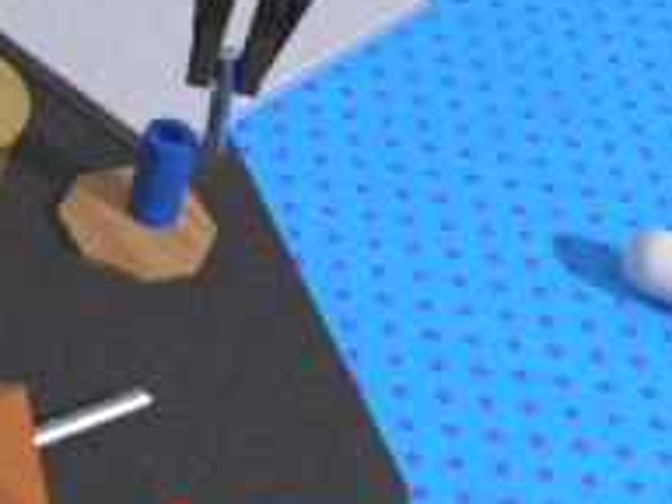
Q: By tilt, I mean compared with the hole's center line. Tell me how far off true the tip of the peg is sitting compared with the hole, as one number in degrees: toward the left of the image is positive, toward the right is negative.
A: -5.0°
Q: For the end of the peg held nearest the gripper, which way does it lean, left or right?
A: left
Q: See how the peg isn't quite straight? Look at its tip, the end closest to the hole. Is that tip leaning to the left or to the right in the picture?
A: Right
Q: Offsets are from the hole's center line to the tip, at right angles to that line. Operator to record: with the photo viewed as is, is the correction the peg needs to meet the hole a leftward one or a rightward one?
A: Leftward
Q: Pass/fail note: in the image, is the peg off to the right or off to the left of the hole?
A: Off to the right
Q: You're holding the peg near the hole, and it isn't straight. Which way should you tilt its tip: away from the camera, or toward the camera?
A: toward
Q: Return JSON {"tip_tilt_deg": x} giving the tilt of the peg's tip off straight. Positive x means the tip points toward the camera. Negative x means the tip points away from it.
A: {"tip_tilt_deg": -5.4}
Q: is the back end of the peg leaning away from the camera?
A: no
